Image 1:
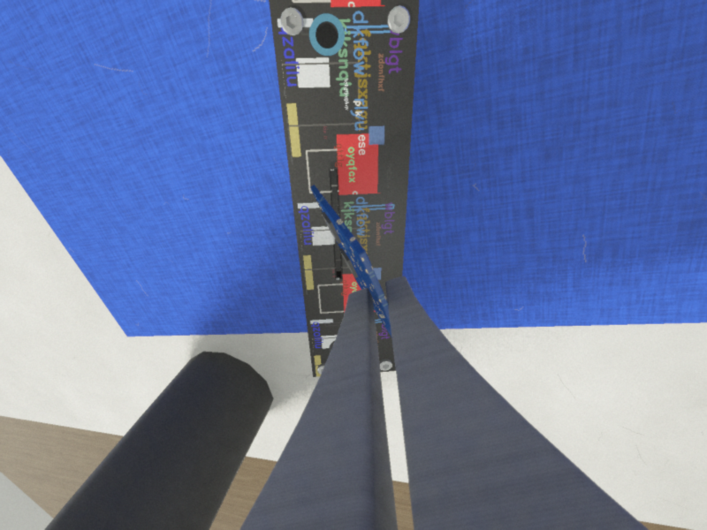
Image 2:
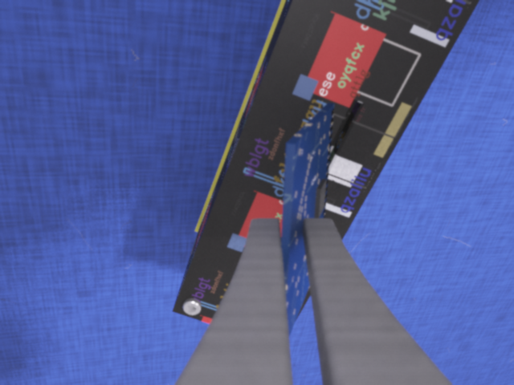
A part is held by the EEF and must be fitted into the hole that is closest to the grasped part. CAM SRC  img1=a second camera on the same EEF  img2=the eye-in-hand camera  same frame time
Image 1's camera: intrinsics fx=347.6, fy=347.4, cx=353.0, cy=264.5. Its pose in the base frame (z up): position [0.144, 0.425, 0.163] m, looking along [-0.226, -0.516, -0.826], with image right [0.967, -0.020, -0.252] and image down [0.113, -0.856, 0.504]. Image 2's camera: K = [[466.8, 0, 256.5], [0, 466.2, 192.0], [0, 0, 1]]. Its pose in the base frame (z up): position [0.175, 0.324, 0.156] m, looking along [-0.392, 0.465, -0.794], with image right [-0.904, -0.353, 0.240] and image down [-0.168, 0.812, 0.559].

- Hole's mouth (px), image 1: x=336, y=229
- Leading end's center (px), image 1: x=337, y=238
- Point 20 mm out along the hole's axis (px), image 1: x=338, y=257
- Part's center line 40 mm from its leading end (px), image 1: x=387, y=311
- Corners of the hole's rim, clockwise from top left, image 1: x=330, y=170, x=336, y=170, x=341, y=279, x=336, y=279
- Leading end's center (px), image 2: x=324, y=183
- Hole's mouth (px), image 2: x=323, y=171
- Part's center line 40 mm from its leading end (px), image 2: x=287, y=251
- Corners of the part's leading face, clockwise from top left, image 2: x=328, y=103, x=334, y=104, x=321, y=254, x=316, y=253
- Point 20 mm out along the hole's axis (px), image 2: x=328, y=208
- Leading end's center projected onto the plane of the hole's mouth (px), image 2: x=323, y=171
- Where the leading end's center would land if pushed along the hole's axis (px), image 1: x=336, y=229
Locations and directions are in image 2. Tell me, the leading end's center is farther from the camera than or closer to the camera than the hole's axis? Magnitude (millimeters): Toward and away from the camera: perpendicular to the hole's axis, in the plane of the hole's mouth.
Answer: 0 mm
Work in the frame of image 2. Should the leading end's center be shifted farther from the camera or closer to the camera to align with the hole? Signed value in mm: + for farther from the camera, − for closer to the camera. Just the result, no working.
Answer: 0
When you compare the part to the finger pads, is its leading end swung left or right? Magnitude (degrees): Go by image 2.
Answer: Right, 18°
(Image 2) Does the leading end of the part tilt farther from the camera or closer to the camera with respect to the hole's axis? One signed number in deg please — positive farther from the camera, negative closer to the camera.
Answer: 10
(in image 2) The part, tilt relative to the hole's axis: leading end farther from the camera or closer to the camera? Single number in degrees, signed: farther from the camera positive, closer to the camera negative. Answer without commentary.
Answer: 10
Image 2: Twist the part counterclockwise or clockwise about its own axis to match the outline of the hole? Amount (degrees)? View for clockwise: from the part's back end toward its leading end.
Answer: Clockwise, 21°
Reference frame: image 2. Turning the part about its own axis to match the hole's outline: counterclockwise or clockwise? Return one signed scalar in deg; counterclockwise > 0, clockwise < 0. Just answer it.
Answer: -21
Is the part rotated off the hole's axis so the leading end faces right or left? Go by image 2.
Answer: Right
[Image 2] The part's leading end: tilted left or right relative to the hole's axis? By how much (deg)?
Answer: Right, 12°
